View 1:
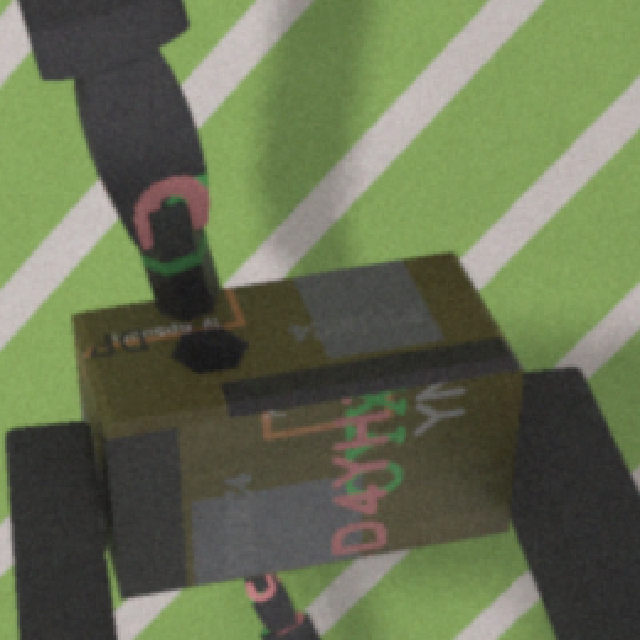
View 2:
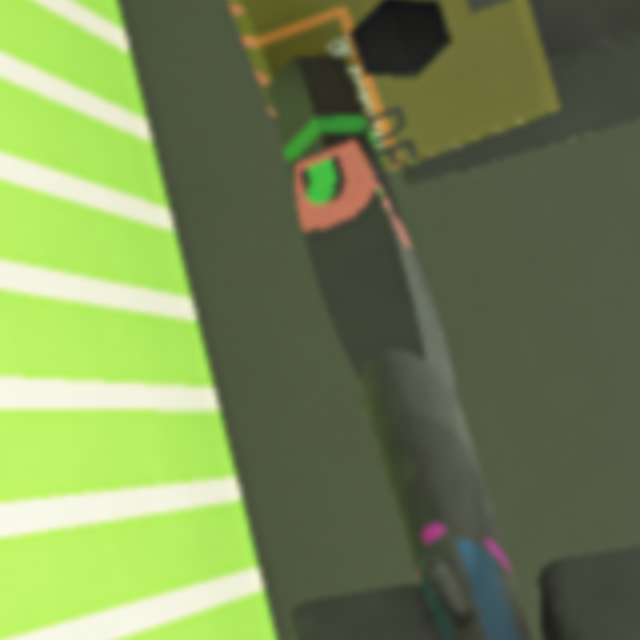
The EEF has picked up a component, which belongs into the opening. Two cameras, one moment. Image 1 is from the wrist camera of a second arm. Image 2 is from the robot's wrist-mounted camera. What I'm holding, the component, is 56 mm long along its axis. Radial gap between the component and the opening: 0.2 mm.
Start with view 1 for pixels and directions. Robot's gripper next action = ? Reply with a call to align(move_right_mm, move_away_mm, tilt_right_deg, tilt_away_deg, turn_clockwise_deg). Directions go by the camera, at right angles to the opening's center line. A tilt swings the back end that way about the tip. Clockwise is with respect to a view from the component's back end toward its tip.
align(1.2, -5.0, 11, 1, 5)
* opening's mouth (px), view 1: x=209, y=350
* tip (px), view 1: x=190, y=301
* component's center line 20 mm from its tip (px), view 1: x=120, y=66
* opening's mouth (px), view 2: x=401, y=37
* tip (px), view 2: x=310, y=82
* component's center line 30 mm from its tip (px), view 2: x=460, y=560
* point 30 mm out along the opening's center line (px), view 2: x=549, y=431
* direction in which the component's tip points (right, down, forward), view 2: [-0.19, -0.80, 0.57]
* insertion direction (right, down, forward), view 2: [-0.15, -0.68, 0.72]
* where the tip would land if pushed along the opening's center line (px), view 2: x=308, y=76
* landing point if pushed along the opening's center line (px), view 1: x=190, y=308
